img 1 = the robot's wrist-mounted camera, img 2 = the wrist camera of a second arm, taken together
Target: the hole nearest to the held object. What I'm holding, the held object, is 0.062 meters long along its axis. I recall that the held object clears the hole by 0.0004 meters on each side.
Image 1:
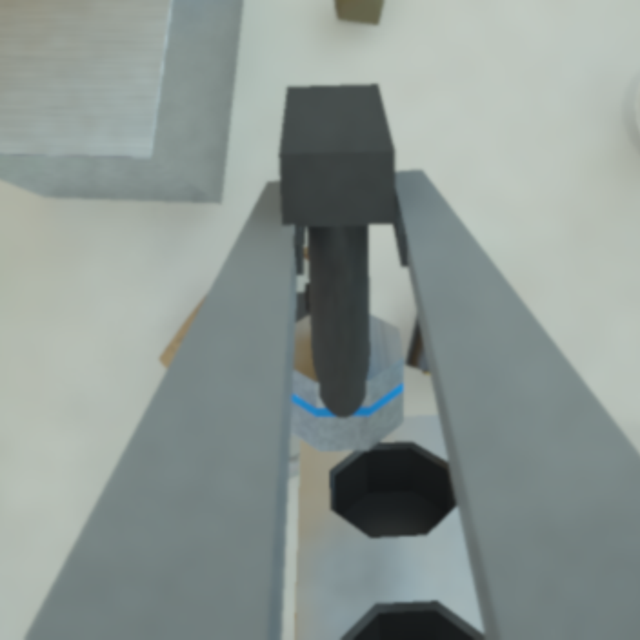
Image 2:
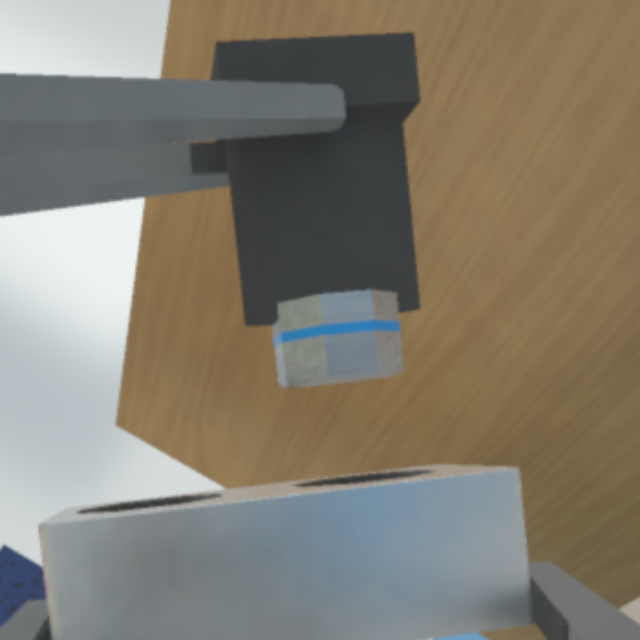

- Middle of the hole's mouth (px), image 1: (392, 486)
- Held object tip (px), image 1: (342, 411)
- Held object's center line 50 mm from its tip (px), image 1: (336, 177)
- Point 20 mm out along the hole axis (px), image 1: (389, 403)
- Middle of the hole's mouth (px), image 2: (363, 478)
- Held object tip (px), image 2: (340, 381)
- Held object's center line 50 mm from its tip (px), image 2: (314, 121)
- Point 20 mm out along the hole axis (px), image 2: (352, 371)
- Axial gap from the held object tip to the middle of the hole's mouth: 19.1 mm
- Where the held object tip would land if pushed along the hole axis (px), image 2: (350, 477)
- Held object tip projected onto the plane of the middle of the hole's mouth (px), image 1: (347, 489)
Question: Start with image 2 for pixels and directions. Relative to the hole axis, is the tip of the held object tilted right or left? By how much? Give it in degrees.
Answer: 0°
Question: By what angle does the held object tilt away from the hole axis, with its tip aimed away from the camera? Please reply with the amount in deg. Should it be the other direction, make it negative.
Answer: +2
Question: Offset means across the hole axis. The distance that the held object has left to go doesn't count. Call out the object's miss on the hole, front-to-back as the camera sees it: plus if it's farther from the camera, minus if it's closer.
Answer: +9.0 mm
